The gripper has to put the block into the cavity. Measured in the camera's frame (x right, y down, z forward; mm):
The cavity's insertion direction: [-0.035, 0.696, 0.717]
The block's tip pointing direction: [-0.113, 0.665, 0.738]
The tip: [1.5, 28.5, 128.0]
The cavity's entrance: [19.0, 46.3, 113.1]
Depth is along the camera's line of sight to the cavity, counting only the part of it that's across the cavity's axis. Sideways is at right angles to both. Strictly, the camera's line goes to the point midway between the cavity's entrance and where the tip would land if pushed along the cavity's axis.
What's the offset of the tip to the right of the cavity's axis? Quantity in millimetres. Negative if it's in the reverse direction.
-23

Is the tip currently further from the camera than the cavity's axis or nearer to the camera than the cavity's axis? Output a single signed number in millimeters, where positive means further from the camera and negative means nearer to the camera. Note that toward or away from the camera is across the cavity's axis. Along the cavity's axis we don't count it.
18

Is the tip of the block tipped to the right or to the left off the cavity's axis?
Left

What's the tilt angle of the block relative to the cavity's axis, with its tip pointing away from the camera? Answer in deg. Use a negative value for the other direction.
1
